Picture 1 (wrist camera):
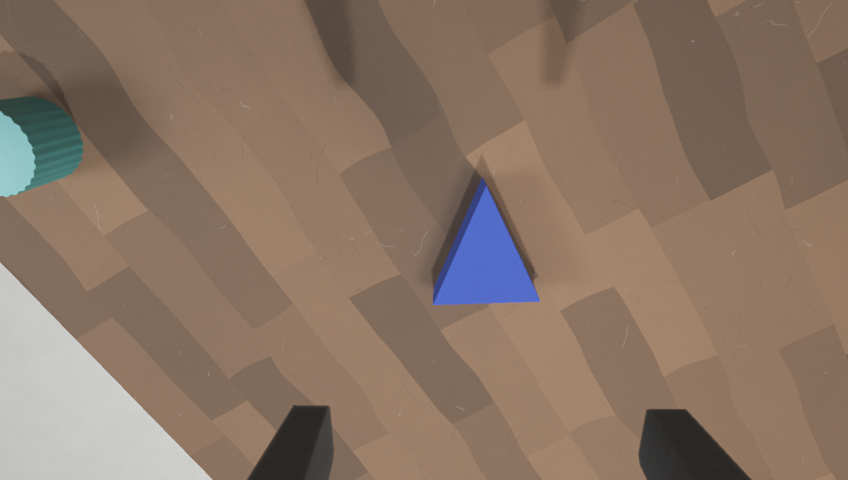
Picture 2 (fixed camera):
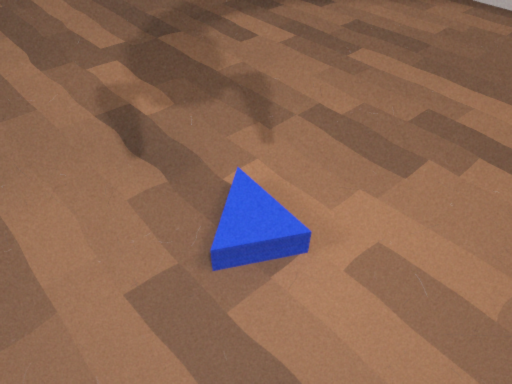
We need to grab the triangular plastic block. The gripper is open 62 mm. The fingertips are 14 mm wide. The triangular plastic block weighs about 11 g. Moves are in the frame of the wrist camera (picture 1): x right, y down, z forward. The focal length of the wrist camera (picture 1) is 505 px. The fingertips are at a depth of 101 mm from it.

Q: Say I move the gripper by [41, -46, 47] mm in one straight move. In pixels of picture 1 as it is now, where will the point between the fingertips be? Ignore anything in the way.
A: [606, 213]

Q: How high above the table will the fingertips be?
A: 41 mm

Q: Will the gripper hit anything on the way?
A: No
